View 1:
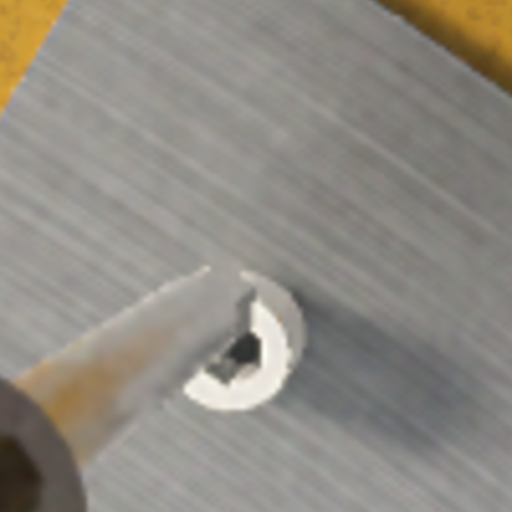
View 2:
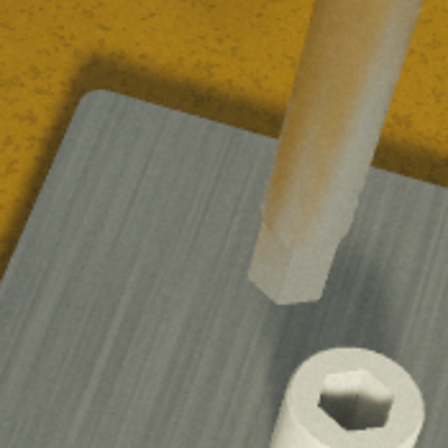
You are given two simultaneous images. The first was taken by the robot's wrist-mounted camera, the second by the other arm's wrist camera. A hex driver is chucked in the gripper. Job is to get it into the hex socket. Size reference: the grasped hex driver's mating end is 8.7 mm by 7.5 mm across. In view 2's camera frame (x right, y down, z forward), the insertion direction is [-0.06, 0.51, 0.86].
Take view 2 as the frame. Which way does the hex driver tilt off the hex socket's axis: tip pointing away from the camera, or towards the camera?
away
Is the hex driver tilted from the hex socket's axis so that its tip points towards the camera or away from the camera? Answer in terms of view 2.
away
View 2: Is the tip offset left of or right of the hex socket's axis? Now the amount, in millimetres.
11 mm left
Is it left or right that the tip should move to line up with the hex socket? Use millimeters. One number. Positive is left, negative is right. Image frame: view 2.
-11
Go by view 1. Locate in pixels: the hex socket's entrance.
(228, 352)
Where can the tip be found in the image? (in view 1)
(220, 301)
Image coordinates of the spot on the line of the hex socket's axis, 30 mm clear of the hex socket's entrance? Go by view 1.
(173, 423)
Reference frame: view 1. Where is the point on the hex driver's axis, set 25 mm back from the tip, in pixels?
(151, 351)
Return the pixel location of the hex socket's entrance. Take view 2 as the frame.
(356, 400)
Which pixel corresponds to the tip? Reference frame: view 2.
(288, 274)
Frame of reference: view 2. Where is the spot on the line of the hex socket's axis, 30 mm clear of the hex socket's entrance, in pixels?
(421, 220)
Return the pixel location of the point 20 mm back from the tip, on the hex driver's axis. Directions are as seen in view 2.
(326, 146)
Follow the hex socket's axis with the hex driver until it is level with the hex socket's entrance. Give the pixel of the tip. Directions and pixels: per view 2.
(254, 395)
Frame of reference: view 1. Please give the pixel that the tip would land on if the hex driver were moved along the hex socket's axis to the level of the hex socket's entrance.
(254, 265)
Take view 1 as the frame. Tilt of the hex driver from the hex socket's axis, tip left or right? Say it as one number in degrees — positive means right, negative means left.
3
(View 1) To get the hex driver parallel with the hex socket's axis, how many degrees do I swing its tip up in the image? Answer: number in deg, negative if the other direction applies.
1
